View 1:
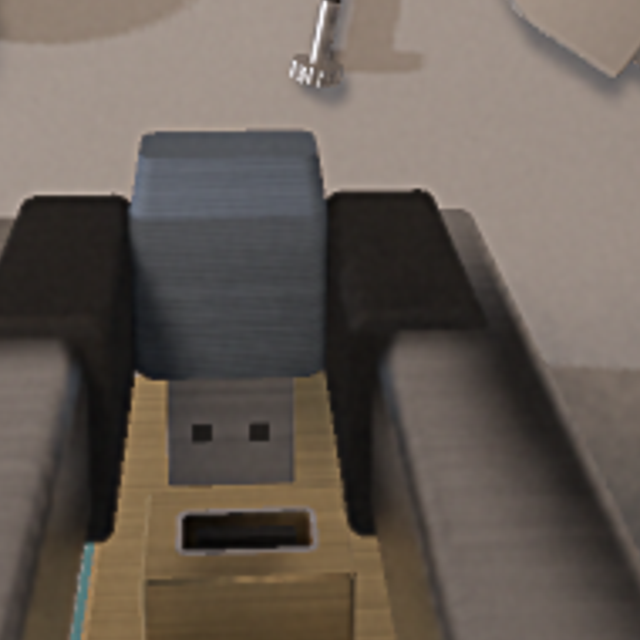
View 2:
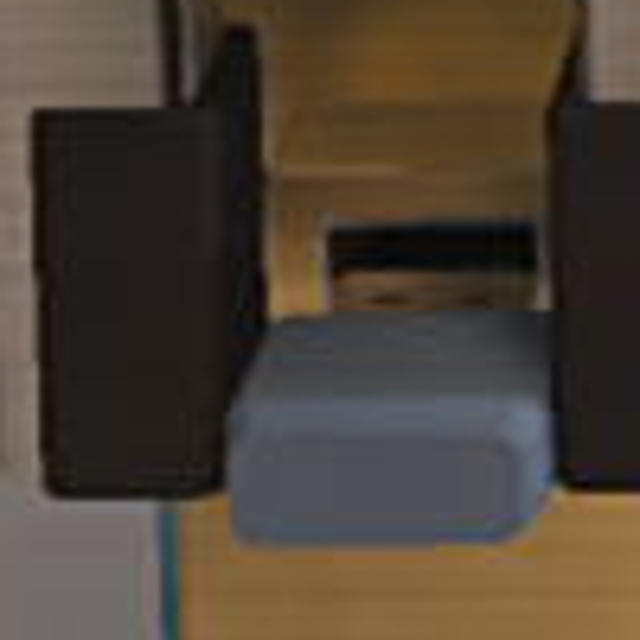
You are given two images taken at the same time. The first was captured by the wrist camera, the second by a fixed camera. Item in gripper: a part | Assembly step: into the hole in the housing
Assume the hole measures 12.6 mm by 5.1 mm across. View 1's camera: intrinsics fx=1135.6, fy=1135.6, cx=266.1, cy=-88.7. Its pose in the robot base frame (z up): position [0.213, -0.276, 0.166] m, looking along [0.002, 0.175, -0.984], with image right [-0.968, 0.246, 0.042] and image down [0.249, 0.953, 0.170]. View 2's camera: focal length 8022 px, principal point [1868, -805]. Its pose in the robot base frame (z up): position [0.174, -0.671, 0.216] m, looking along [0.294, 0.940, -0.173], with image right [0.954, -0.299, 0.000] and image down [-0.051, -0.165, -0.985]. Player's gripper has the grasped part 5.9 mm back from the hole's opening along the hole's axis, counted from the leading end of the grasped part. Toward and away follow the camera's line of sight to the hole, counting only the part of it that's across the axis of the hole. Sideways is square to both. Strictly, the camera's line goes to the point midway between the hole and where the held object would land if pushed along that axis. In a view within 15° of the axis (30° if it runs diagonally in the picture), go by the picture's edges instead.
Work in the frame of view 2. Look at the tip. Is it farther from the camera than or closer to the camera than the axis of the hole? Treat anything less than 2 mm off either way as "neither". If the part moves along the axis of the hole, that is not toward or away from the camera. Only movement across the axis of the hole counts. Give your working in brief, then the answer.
View 2: tip at [446, 306], hole at [432, 265]
View 1: tip at [231, 471], hole at [246, 530]
Let g be the gap along the axis, d the offset away from view 2's camera, and s the offset to the right in view 2
s ≈ 1.7 mm
In view 2 it looks 2.0 mm out along the axis: 0.32 g + 0.95 d = 2.0
In view 1 it looks 5.1 mm out along the axis: 0.78 g + 0.58 d + 0.22 s = 5.1
Solving: g = 6.0 mm, d = 0.1 mm
Answer: neither
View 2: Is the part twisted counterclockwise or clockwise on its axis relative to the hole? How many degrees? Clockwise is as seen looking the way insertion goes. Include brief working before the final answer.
Across its tip, its midline runs from [345, 308] to [547, 305]
Matched to the hole, that would run from [345, 308] to [547, 305]
So it's rolled about 0°
Answer: 0°
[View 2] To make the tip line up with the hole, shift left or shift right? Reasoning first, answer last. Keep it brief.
Tip at [446, 306], hole at [432, 265]
Gap along the axis ≈ 5.9 mm
Pushed straight in, it lands at [457, 277]
Its miss has a component of 27.6 px right
Scale that way ≈ 16.6 px/mm
Offset = 27.6 / 16.6 = 1.7 mm
Answer: left
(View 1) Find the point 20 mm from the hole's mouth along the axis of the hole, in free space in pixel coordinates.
[245, 341]
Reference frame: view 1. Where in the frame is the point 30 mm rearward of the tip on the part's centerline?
[228, 179]
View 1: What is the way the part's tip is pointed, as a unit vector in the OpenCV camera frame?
[0.00, 0.99, 0.17]
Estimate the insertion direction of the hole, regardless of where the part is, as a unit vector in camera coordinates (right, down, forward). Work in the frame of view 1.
[0.00, 0.99, 0.17]
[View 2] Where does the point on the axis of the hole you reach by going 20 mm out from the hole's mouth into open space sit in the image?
[391, 369]
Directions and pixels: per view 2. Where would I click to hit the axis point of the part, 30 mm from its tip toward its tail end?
[383, 470]
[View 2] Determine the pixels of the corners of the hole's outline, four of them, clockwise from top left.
[326, 227], [535, 223], [538, 303], [329, 307]
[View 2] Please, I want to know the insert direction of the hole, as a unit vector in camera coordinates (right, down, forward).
[-0.06, -0.17, 0.98]
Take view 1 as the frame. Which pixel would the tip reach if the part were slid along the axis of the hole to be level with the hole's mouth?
[231, 525]
